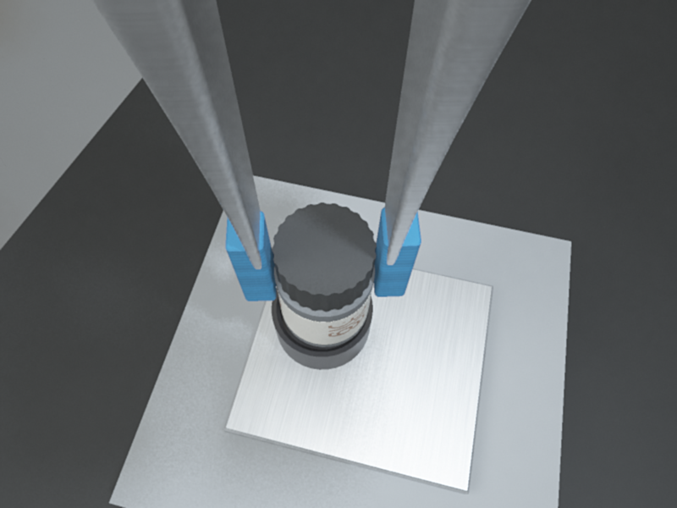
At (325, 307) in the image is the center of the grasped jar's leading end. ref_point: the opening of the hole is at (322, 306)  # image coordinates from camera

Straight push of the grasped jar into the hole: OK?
Not yet. Move the grasped jar 1.0 mm left and 4.1 mm away from the camera. Then guide it straight in.
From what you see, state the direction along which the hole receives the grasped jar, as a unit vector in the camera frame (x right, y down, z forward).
[0.00, 0.44, 0.90]
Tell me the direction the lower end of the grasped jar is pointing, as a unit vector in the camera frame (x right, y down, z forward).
[-0.01, 0.44, 0.90]
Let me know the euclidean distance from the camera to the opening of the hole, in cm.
19.1 cm
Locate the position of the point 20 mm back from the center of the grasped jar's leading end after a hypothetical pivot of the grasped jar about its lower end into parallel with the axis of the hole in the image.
(324, 284)
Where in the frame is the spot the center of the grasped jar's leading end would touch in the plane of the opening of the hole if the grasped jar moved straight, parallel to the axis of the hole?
(325, 317)
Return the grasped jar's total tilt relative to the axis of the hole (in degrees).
1
